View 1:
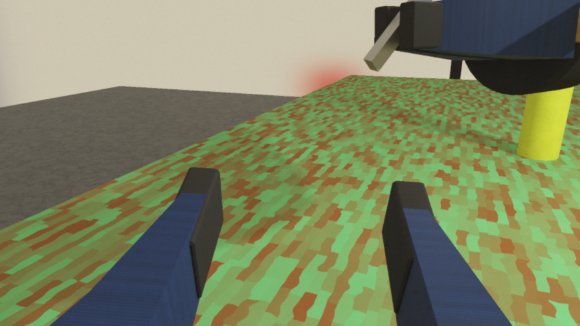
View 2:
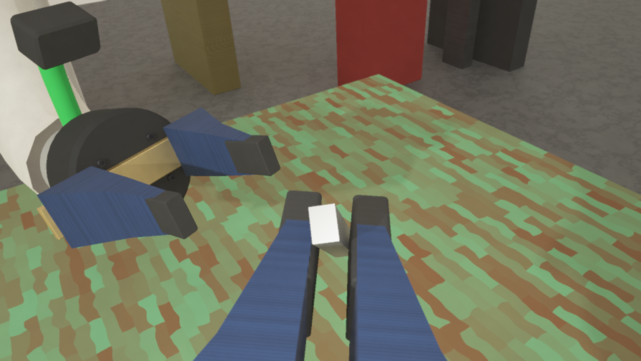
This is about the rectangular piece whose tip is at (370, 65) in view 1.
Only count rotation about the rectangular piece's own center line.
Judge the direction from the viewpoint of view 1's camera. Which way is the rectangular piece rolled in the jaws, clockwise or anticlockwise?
clockwise
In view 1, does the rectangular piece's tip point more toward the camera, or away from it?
toward
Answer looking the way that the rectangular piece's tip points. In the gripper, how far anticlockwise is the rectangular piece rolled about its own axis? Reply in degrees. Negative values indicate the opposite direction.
11
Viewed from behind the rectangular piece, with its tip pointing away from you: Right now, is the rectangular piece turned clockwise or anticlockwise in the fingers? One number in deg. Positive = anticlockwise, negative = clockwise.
11
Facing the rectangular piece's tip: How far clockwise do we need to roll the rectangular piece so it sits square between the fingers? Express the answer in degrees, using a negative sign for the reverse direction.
-11
